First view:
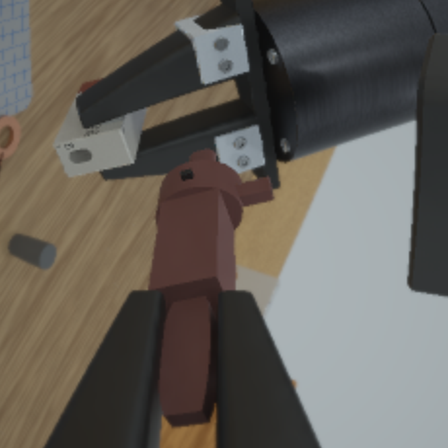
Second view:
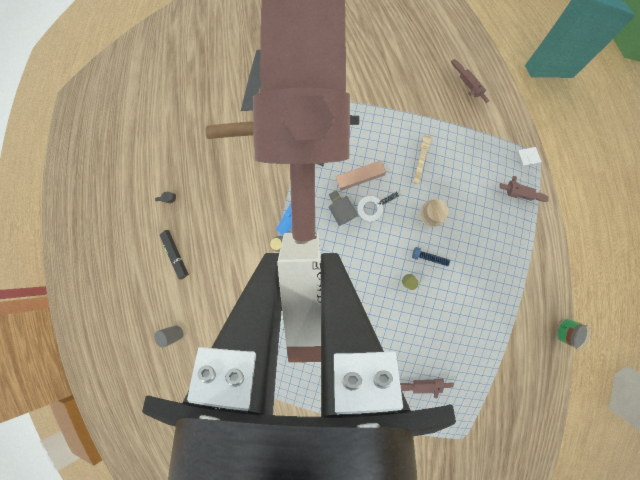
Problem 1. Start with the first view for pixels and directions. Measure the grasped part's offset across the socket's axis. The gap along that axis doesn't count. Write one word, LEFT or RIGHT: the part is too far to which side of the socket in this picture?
RIGHT

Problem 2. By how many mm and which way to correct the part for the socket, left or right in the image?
36.8 mm left

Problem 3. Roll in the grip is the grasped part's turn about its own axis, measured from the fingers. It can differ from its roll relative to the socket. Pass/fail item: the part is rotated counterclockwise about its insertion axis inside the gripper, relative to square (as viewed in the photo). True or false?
True

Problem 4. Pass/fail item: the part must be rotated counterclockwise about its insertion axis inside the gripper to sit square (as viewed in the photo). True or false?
False

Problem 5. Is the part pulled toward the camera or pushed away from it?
pulled
